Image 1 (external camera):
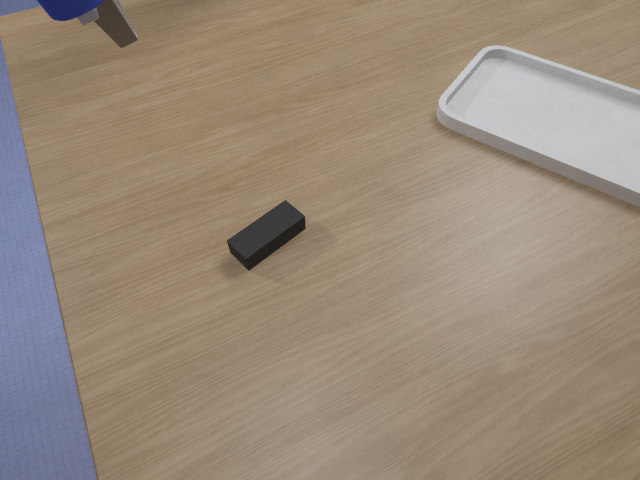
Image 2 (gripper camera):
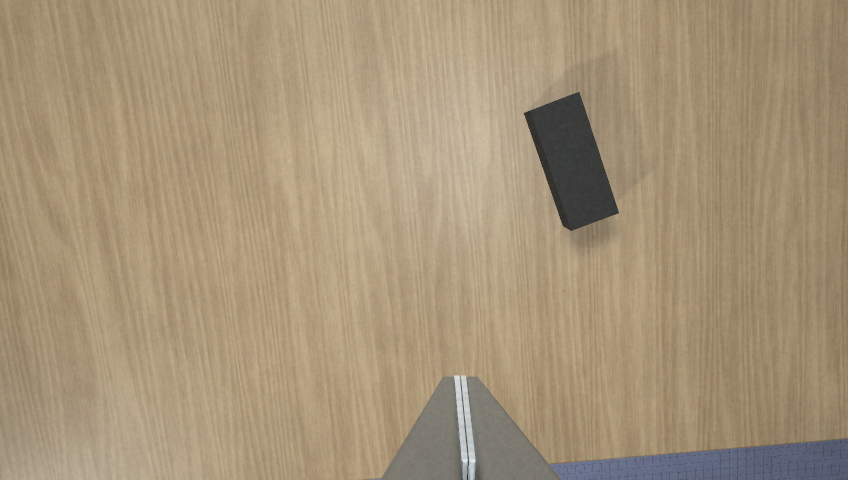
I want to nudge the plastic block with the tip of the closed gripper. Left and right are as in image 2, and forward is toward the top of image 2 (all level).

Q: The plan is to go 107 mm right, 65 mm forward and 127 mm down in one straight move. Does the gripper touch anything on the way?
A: No
